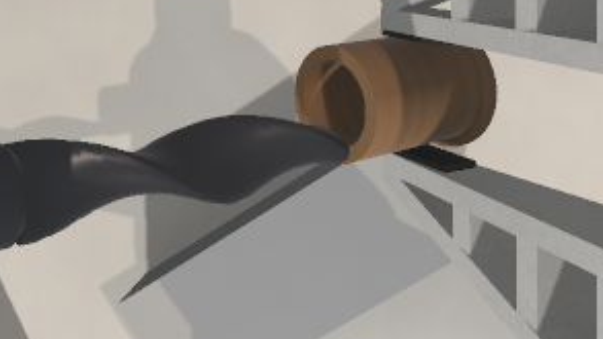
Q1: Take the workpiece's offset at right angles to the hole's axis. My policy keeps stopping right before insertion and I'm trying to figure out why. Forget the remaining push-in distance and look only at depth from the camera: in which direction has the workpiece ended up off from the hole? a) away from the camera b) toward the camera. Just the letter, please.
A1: a

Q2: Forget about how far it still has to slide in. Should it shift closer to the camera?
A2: Yes

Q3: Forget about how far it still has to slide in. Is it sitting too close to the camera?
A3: No

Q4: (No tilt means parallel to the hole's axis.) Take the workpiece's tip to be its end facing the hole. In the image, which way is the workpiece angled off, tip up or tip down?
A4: Tip down

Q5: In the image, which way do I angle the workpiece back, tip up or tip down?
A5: Tip up

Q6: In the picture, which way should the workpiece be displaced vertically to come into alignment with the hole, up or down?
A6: Up
